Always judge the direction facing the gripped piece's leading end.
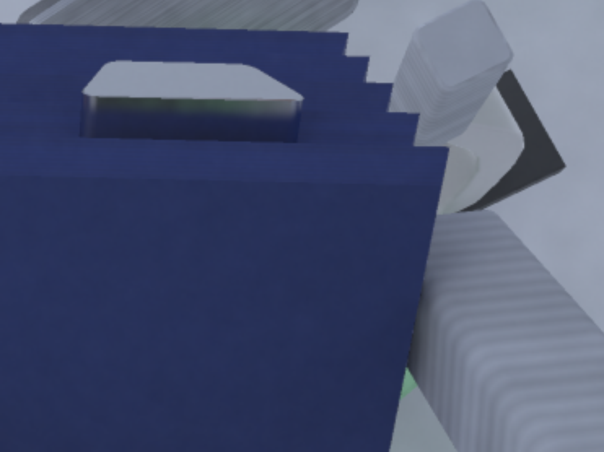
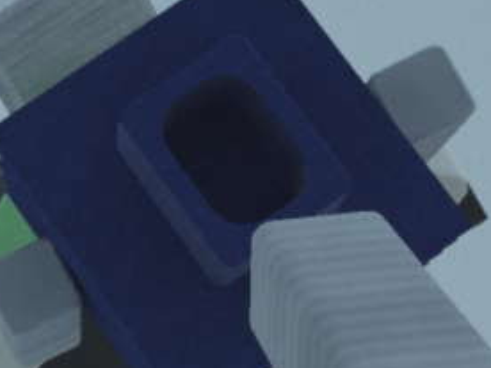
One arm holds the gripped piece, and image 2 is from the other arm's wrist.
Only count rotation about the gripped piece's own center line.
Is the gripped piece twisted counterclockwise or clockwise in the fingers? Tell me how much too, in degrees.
Counterclockwise, 7.6°
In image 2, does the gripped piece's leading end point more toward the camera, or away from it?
Toward
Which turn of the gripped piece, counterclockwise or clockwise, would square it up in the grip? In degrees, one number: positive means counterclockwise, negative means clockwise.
-7.6
